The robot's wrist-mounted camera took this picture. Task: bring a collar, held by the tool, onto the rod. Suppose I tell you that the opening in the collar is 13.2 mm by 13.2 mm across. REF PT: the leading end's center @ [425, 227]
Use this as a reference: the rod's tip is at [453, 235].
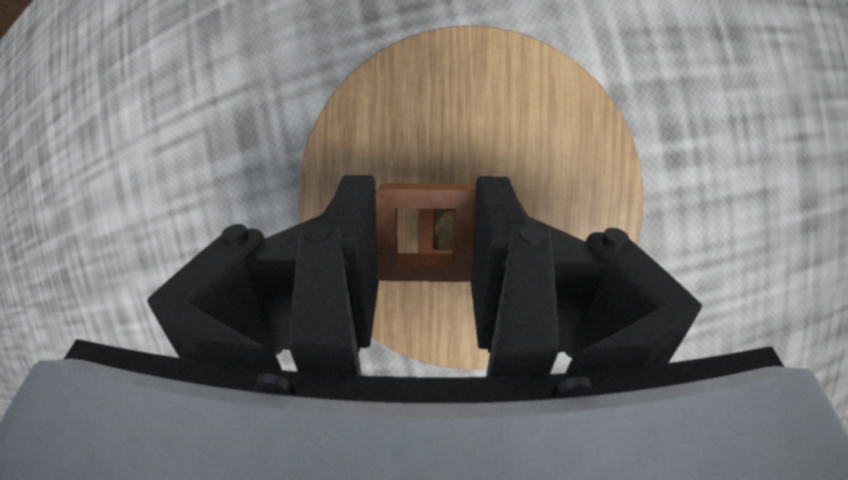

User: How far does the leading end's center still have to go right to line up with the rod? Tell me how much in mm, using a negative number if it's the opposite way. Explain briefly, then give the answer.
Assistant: Leading end at [425, 227], rod at [453, 235]
Gap along the axis ≈ 5.2 mm
Pushed straight on, it lands at [428, 224]
Its miss has a component of 25.6 px left
Scale that way ≈ 3.98 px/mm
Offset = 25.6 / 3.98 = 6.4 mm
Answer: 6.4

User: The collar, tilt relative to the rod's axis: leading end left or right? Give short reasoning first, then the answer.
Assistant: Leading end at [425, 227]
10 mm back along its center line: [425, 241]
If it were straight, that would be at [419, 234]
The difference has a component of 6.0 px right
At about 4.64 px/mm, that's 6.0 / 4.64 = 1.3 mm
Its rear end leans asin(1.3 / 10) = 7° that way, so its leading end points left
Answer: left

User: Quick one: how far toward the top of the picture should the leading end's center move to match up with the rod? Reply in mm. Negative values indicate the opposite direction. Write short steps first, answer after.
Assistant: Leading end at [425, 227], rod at [453, 235]
Gap along the axis ≈ 5.2 mm
Pushed straight on, it lands at [428, 224]
Its miss has a component of 10.3 px toward the top of the picture
Scale that way ≈ 3.95 px/mm
Offset = 10.3 / 3.95 = 2.6 mm
Answer: -2.6

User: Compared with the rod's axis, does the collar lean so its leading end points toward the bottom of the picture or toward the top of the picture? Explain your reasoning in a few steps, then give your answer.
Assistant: Leading end at [425, 227]
10 mm back along its center line: [425, 241]
If it were straight, that would be at [419, 234]
The difference has a component of 6.7 px toward the bottom of the picture
At about 4.61 px/mm, that's 6.7 / 4.61 = 1.5 mm
Its rear end leans asin(1.5 / 10) = 9° that way, so its leading end points toward the top of the picture
Answer: up

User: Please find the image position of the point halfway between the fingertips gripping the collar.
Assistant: [425, 226]

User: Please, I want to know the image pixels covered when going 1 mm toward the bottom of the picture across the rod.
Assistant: 3.9

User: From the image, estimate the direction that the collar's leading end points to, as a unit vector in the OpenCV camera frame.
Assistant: [0.01, -0.33, 0.94]
